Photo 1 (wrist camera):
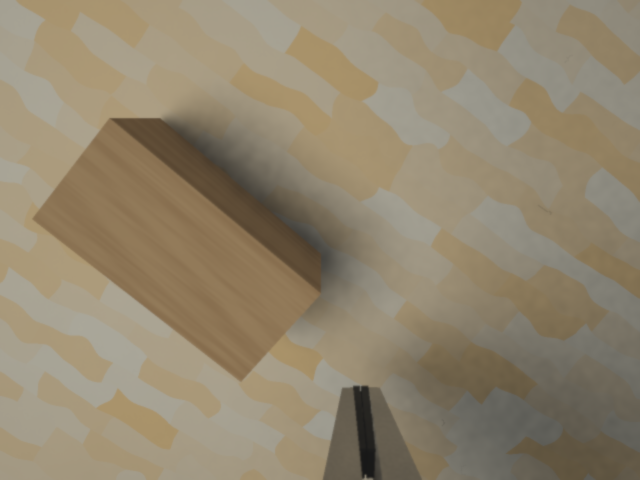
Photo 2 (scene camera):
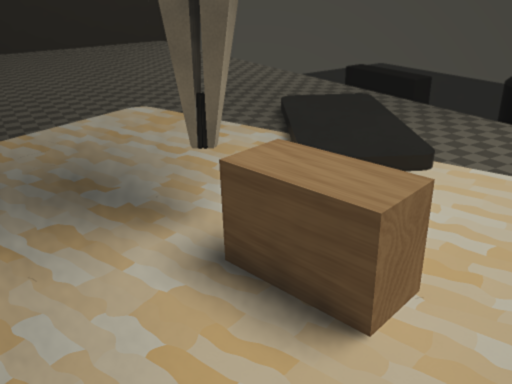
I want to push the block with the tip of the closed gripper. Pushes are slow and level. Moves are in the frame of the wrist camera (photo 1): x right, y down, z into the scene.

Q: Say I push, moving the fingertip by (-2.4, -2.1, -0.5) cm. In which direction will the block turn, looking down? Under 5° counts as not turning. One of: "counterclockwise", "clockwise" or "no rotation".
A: no rotation
